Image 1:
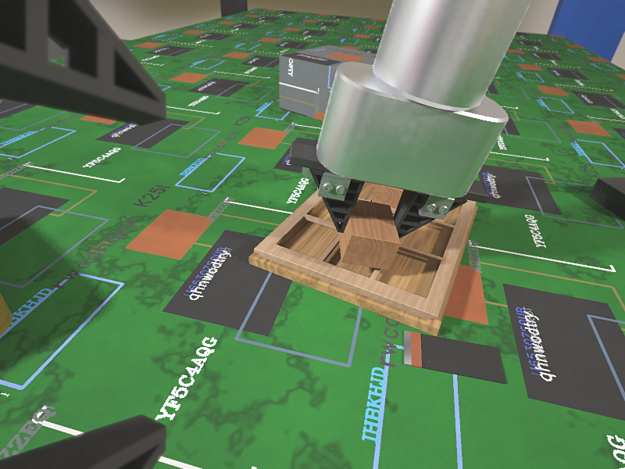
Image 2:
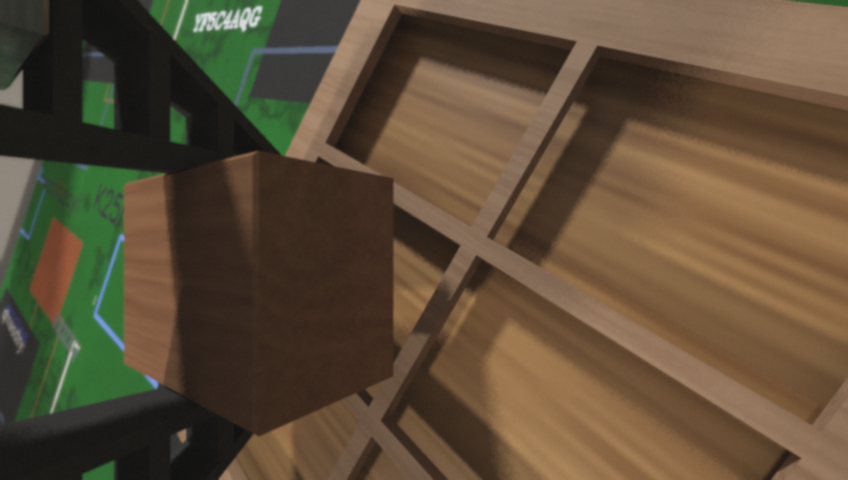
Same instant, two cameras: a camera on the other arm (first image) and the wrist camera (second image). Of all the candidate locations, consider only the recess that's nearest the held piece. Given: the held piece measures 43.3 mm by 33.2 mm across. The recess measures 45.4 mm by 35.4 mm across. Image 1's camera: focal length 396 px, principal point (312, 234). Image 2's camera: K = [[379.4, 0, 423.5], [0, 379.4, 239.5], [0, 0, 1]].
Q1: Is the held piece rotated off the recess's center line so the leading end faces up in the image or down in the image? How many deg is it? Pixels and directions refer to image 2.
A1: up, 10 deg
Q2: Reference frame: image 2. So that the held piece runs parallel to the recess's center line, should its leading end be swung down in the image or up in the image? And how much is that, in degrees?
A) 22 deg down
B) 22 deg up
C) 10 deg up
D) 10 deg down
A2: D
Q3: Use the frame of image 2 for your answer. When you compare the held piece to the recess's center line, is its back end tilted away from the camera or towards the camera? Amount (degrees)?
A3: away, 3 deg
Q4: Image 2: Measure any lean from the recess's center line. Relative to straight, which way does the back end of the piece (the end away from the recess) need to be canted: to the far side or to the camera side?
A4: Camera side
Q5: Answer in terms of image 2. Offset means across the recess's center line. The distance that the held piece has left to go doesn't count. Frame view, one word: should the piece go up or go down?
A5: up
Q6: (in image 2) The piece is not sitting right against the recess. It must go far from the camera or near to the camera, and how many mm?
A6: Near to the camera, by 1.0 mm.
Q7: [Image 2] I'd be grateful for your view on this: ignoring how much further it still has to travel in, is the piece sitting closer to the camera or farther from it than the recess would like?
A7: farther
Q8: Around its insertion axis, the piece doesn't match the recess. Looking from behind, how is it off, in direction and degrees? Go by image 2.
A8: Counter-clockwise by 28°
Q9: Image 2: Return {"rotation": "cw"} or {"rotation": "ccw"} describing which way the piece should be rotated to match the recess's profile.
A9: {"rotation": "cw"}
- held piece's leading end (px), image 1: (361, 245)
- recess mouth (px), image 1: (357, 252)
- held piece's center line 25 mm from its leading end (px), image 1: (372, 218)
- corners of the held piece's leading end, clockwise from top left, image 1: (338, 224), (378, 231), (387, 269), (341, 262)
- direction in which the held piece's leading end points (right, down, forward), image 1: [-0.23, 0.76, 0.61]
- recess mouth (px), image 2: (340, 266)
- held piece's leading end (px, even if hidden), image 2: (313, 270)
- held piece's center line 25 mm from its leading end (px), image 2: (174, 281)
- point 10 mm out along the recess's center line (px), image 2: (303, 260)
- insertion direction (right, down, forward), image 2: [0.52, 0.17, 0.84]
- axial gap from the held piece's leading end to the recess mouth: 6.4 mm
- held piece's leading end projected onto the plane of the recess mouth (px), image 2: (335, 273)
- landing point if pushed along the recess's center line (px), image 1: (360, 253)
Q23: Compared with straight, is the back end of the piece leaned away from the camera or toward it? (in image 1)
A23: Toward the camera
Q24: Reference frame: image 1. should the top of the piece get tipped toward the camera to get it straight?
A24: no
